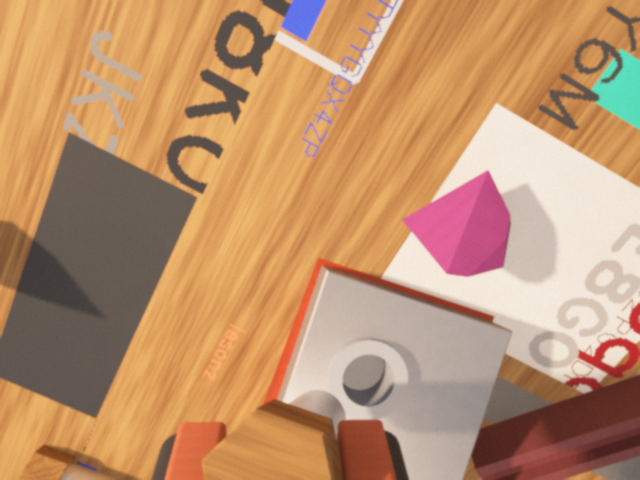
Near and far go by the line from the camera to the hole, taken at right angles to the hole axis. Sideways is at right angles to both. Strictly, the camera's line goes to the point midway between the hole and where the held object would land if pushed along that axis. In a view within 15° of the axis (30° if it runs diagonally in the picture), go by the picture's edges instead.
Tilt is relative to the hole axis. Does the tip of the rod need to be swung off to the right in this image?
No.
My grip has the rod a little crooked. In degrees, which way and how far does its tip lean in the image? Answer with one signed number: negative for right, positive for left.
-5°
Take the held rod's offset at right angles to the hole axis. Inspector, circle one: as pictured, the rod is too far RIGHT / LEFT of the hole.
Left
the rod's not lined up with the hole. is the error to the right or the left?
to the left
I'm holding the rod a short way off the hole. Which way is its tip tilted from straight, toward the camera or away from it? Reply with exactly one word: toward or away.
away
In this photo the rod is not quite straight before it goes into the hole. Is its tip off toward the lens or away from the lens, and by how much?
Away from the lens, 16°
